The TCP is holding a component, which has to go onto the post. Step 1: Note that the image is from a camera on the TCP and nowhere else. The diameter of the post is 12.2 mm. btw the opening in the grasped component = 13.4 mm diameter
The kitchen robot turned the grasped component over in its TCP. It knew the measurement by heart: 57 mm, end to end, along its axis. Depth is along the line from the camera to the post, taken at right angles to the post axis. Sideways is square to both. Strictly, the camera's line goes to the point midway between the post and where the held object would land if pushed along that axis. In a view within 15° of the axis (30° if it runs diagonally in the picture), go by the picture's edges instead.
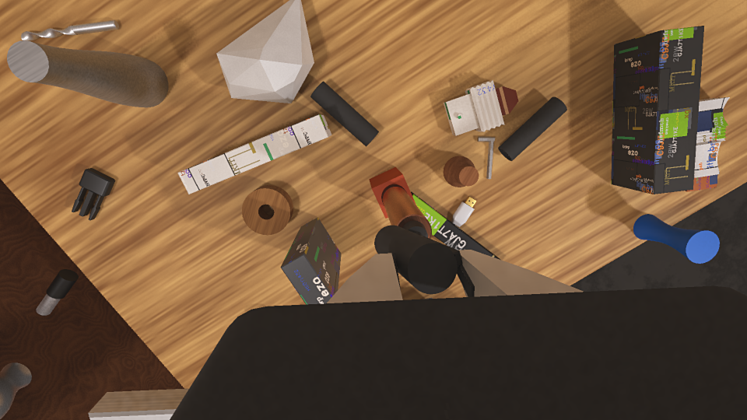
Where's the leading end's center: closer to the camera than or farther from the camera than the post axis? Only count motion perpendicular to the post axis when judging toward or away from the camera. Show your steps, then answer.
Leading end at [391, 242], post at [418, 241]
Gap along the axis ≈ 2.3 mm
Pushed straight on, it lands at [391, 241]
Its miss has a component of 10.8 px closer to the camera
Scale that way ≈ 2.1 px/mm
Offset = 10.8 / 2.1 = 5.1 mm
Answer: closer
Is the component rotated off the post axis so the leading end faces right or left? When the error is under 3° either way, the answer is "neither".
left
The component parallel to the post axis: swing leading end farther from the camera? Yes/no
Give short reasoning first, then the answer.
Leading end at [391, 242]
50 mm back along its center line: [425, 264]
If it were straight, that would be at [406, 288]
The difference has a component of 13.7 px closer to the camera
At about 2.89 px/mm, that's 13.7 / 2.89 = 4.7 mm
Its rear end leans asin(4.7 / 50) = 5° that way, so its leading end points farther from the camera
Answer: no
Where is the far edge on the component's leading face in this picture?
[398, 258]
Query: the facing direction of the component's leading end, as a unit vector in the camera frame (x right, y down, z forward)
[-0.17, -0.06, 0.98]
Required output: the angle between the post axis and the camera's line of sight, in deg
19
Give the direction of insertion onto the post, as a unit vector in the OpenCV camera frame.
[-0.05, -0.22, 0.98]
